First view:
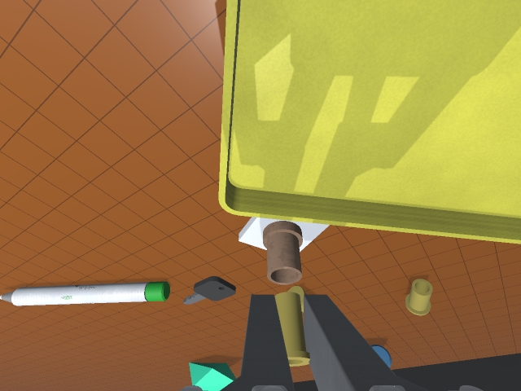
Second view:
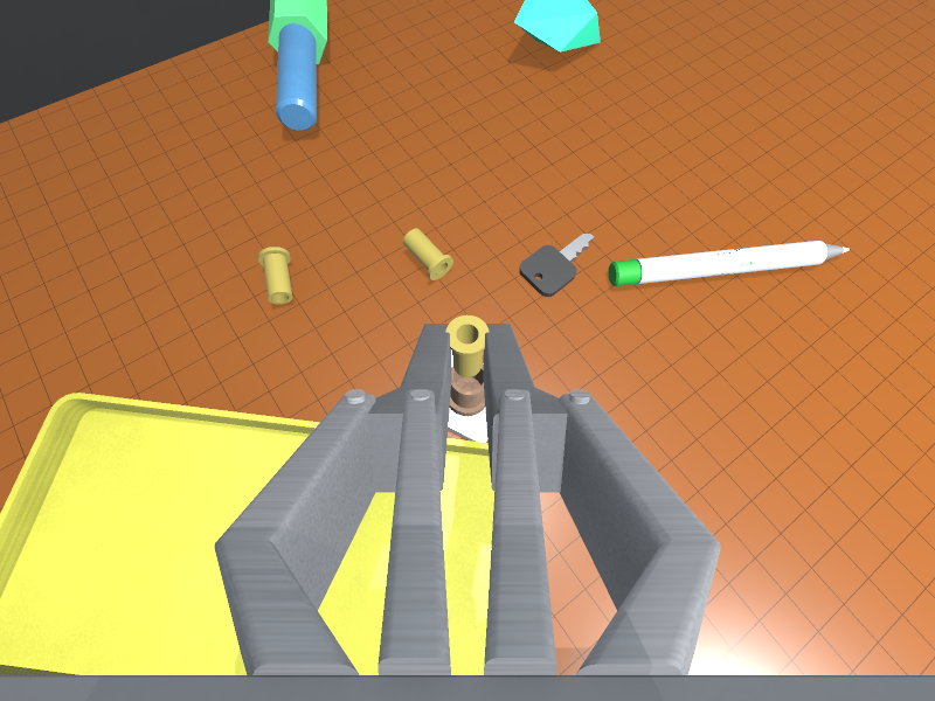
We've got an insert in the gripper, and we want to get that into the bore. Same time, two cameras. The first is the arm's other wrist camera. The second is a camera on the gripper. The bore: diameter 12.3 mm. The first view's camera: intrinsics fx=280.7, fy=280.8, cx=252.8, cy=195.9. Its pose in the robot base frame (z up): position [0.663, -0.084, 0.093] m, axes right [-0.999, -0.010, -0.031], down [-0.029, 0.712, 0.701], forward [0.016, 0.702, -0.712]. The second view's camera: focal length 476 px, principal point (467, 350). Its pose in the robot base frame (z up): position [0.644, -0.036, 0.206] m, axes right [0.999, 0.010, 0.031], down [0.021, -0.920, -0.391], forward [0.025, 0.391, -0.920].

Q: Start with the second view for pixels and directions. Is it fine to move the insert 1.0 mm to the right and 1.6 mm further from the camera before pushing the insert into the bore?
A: Not yet. That move goes the wrong way. Tilt the insert's rear end 2° to the right and 3° nearer to the camera, pivoting on its tip. Move the insert 1.0 mm to the right and 1.6 mm nearer to the camera. Then slide it straight in.
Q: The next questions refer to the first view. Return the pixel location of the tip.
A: (287, 297)
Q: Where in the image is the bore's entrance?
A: (284, 276)
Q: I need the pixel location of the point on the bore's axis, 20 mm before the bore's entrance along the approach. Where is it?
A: (286, 322)
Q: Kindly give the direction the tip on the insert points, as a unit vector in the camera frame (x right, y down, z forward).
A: [0.00, -0.74, 0.67]
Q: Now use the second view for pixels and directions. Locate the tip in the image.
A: (467, 364)
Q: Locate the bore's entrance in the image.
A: (468, 376)
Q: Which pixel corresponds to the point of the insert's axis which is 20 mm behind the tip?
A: (467, 339)
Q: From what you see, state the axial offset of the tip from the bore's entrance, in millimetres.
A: 8.9 mm
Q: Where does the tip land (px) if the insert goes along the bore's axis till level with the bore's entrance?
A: (466, 372)
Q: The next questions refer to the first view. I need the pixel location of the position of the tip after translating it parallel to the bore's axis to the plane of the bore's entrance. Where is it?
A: (286, 278)
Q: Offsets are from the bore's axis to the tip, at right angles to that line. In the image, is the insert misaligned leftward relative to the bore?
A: No
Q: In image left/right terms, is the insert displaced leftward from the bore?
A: No
